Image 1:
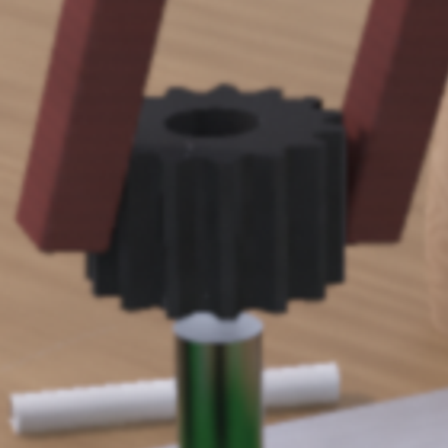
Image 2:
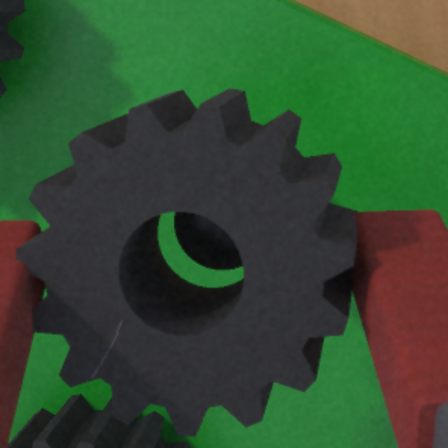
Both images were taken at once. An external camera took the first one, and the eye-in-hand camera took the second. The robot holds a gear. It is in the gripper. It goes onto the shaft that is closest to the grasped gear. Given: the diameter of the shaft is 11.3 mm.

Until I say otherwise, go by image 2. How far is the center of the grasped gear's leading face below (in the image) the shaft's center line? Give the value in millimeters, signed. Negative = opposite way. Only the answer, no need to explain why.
0.0
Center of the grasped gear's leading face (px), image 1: (215, 275)
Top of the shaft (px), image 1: (218, 326)
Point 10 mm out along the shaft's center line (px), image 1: (216, 251)
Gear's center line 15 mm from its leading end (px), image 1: (213, 160)
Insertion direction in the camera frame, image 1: [0.03, 0.90, 0.44]
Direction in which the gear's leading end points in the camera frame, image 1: [0.03, 0.90, 0.44]
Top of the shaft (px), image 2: (221, 223)
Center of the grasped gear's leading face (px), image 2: (211, 234)
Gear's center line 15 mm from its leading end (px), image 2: (188, 263)
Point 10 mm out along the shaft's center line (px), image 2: (208, 240)
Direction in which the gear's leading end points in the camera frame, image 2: [0.18, -0.22, 0.96]
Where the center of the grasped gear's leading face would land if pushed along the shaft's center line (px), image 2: (219, 223)
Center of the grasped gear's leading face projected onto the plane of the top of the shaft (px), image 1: (216, 326)
